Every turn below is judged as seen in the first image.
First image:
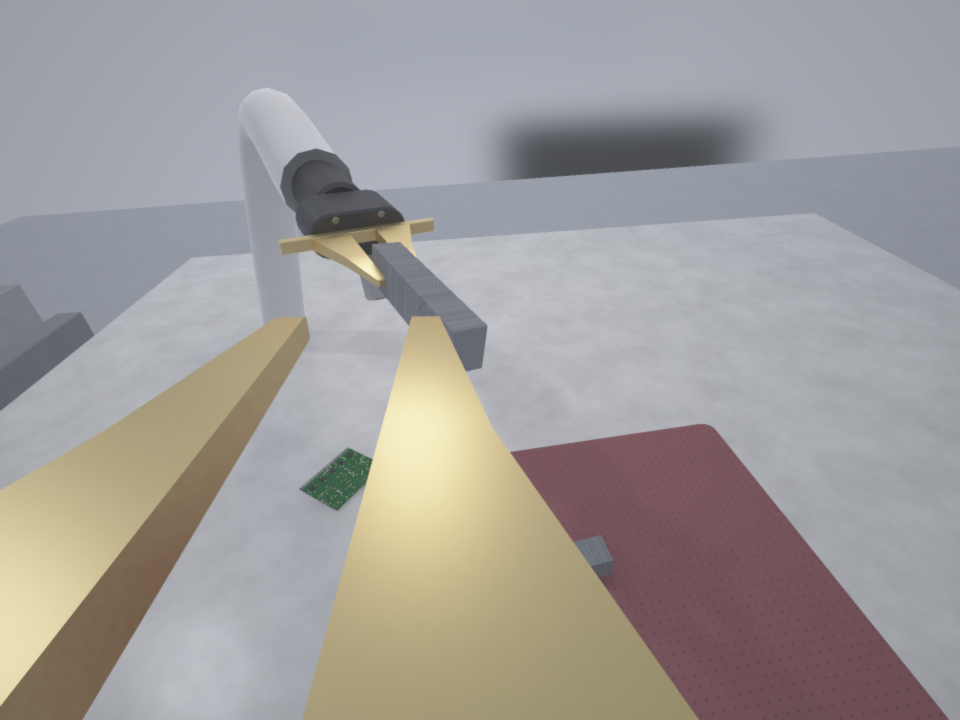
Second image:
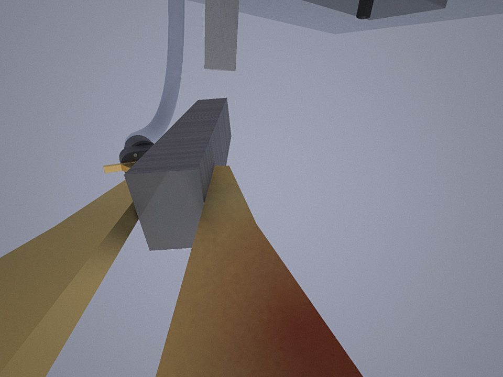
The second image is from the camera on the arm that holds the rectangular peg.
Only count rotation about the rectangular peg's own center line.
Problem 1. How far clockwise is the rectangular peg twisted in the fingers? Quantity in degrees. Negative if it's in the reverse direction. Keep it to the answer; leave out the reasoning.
4

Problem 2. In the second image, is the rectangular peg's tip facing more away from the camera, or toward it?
Away
